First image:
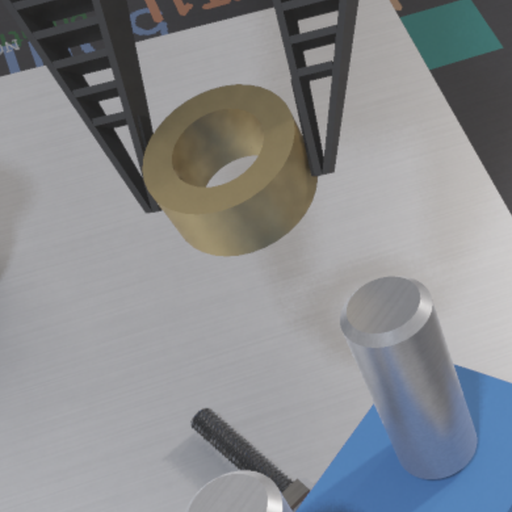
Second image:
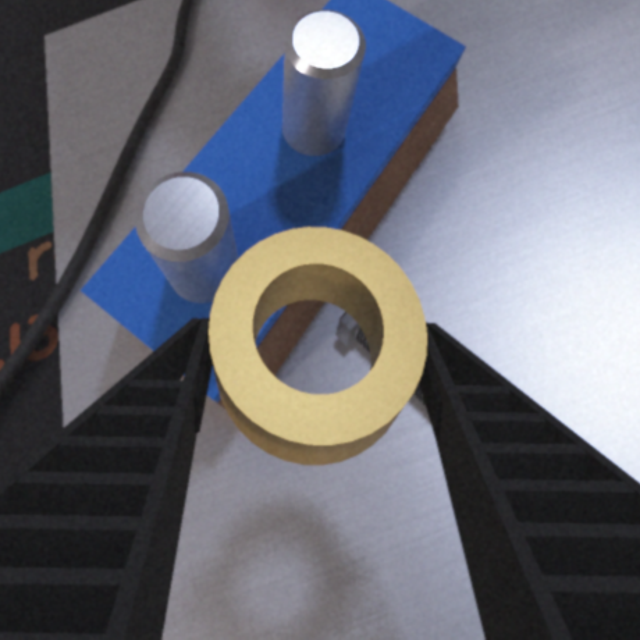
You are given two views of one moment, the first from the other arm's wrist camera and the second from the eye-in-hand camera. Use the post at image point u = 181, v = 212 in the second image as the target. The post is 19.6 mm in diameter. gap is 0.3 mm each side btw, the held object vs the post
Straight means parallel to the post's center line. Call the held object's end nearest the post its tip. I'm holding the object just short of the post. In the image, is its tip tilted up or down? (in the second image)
Down

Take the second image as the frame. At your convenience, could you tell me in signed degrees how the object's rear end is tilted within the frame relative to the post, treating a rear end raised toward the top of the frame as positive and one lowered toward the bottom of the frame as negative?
+12°

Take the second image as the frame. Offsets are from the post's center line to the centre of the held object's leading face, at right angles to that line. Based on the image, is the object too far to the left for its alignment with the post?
No

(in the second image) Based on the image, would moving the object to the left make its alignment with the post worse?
No

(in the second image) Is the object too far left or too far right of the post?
right

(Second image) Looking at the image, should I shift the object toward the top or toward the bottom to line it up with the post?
Shift it toward the top of the image.
